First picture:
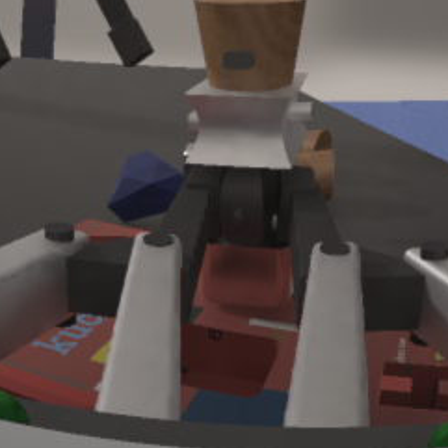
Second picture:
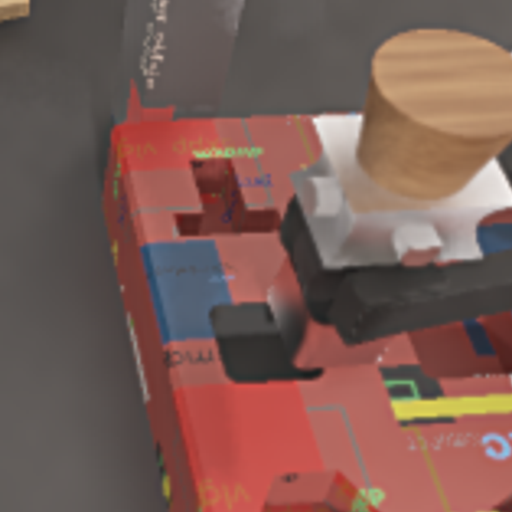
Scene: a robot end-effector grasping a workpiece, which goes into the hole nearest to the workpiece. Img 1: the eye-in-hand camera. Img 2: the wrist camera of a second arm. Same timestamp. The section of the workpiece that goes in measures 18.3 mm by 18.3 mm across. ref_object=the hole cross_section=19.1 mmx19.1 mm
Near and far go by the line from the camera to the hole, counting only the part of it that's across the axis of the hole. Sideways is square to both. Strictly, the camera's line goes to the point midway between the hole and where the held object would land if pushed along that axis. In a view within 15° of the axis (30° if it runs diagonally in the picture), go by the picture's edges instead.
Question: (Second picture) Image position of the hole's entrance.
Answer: x=265, y=341
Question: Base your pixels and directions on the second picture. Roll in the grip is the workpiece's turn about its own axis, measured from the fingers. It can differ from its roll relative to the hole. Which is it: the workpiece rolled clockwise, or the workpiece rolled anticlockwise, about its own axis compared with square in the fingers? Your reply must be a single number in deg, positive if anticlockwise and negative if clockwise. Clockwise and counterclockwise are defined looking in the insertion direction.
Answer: -9.6
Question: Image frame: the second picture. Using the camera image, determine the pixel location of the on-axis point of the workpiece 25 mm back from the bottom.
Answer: x=367, y=244
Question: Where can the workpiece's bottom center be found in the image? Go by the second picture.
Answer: x=322, y=327
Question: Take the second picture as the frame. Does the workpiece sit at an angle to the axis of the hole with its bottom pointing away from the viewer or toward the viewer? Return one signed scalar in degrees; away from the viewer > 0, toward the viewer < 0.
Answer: 1.2
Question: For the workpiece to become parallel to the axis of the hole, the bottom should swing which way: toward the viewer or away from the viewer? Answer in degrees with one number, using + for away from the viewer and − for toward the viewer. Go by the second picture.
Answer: -1.2
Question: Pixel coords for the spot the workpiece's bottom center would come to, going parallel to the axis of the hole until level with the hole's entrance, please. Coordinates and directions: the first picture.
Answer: x=251, y=297
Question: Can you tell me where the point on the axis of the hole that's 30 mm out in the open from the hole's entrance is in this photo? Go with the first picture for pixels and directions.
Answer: x=269, y=157
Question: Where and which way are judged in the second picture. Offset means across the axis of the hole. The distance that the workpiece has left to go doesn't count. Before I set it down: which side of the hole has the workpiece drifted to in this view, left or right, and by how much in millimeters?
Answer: Right, 9.0 millimeters
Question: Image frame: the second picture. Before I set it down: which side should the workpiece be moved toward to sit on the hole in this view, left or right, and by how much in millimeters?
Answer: Left, 9.0 millimeters
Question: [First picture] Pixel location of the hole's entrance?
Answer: x=260, y=278
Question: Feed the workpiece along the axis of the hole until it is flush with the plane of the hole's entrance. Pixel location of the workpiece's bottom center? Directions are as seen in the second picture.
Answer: x=319, y=335
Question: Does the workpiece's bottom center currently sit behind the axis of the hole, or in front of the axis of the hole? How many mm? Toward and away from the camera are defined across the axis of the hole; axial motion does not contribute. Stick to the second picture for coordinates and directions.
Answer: 5.7 mm behind
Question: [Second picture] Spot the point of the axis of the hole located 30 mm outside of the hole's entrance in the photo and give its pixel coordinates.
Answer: x=301, y=233
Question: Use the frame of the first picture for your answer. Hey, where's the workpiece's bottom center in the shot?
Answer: x=252, y=287
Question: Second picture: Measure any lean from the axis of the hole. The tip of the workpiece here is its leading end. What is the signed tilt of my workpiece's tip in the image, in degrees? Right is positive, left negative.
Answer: -4.6°
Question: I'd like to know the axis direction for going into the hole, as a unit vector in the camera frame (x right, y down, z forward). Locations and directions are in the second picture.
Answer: [-0.03, 0.65, 0.76]
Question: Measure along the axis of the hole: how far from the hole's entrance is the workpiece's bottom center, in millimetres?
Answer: 2.5 mm
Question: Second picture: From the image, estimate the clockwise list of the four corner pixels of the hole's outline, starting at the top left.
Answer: x=205, y=304, x=301, y=299, x=328, y=379, x=227, y=385
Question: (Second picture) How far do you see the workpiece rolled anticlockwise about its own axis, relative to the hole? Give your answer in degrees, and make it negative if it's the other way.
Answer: 3.0
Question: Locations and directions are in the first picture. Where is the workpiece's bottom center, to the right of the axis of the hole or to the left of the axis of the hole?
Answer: Left
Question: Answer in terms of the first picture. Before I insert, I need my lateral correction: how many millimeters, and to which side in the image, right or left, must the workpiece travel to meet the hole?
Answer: 1.7 mm, right
